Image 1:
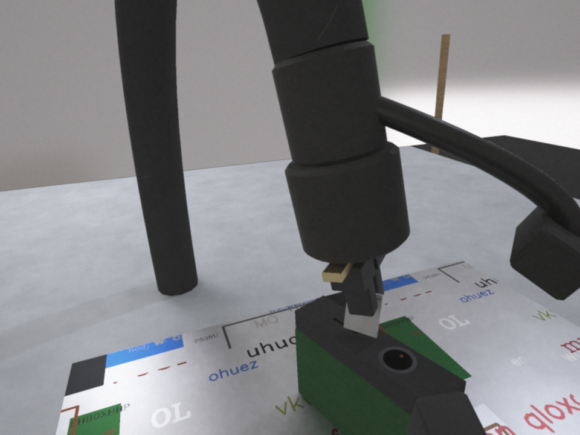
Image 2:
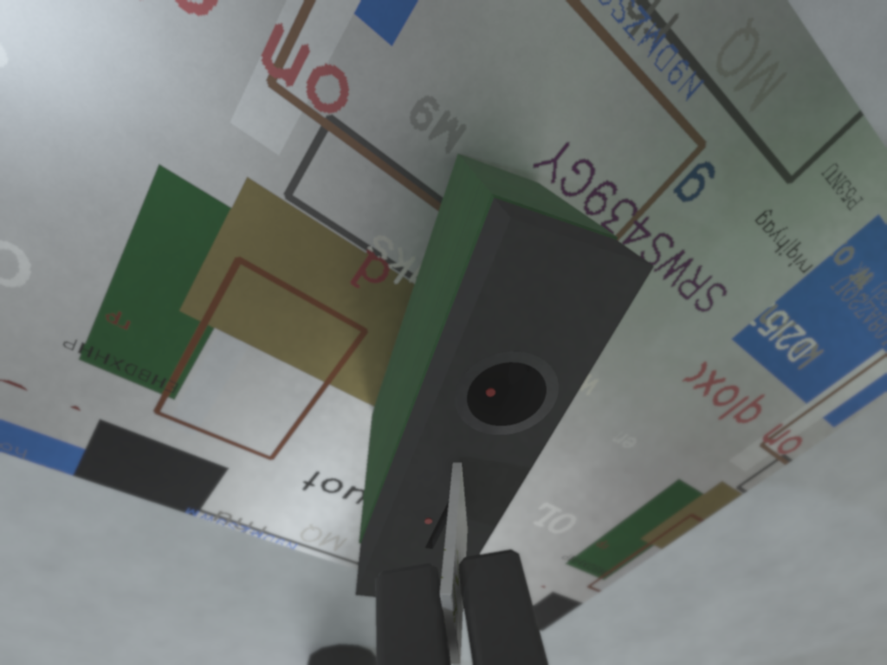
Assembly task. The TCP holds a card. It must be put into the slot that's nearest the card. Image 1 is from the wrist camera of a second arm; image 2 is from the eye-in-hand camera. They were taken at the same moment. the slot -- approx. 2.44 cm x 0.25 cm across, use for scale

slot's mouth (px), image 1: (345,325)
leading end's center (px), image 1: (360,332)
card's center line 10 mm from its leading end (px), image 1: (361,319)
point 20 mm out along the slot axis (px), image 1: (345,302)
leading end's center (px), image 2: (460,496)
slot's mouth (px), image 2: (442,522)
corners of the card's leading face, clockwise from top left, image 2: (453,462), (461,462), (467,528), (459,527)
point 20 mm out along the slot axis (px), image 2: (448,597)
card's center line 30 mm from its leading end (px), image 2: (451,620)
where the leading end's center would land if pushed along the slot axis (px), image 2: (459,488)
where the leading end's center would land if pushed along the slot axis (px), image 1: (359,335)
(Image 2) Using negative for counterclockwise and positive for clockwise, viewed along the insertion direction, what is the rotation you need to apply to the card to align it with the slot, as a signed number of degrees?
+24°
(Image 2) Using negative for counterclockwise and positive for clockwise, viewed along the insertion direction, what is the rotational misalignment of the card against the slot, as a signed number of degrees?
-24°
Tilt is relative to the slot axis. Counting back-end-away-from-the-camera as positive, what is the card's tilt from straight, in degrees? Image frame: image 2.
-3 degrees
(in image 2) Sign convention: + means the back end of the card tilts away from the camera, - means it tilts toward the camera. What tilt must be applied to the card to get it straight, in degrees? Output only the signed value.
+3
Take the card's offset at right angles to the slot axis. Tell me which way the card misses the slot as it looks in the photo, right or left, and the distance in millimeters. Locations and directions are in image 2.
Right, 5.6 millimeters
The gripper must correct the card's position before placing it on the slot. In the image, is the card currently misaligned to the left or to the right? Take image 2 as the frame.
To the right
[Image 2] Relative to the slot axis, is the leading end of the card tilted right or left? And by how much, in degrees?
right, 10 degrees
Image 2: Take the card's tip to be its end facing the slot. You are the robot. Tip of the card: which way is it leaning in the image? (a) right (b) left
a
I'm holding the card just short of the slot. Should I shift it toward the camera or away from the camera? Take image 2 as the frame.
I should shift it away from the camera.
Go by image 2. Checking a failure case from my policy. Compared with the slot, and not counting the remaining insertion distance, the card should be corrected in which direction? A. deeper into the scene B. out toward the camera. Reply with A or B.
A
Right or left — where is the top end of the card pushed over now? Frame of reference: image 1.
It is pushed over to the right.
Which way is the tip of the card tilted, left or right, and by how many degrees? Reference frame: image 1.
Left, 6 degrees
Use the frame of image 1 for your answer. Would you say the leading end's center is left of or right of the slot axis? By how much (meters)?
right, 0.0104 m
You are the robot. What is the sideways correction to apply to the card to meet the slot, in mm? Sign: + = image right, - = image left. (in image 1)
-10.4 mm
